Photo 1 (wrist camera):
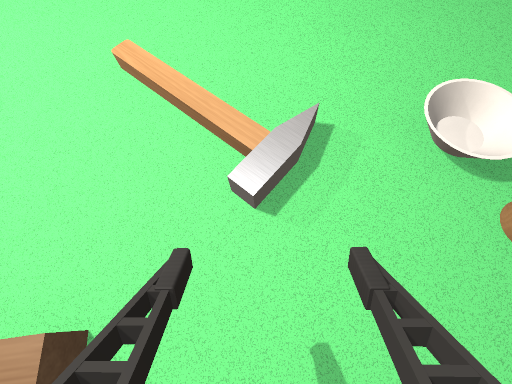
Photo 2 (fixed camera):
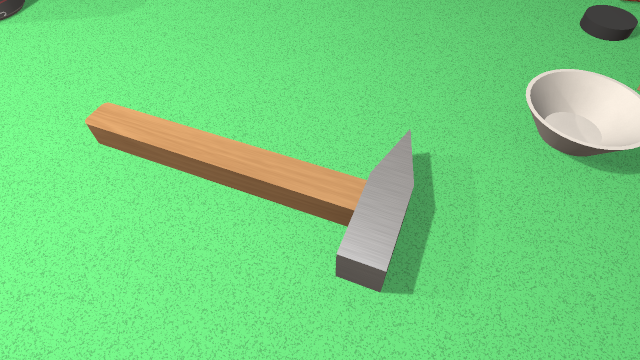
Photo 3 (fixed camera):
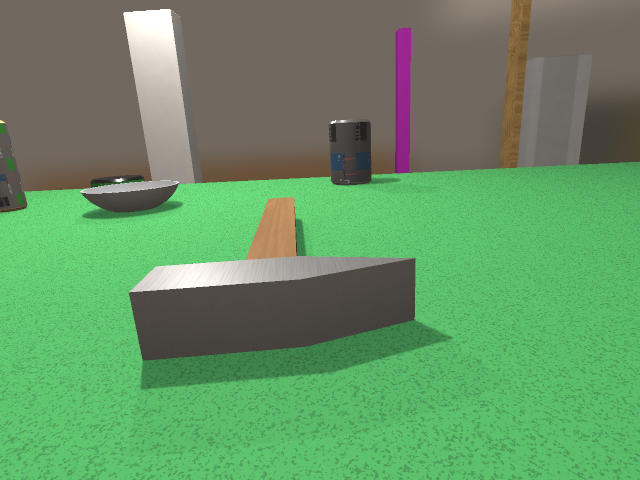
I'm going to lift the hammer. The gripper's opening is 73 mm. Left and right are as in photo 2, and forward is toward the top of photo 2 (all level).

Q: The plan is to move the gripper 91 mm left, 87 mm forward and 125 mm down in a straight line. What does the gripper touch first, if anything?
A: The hammer
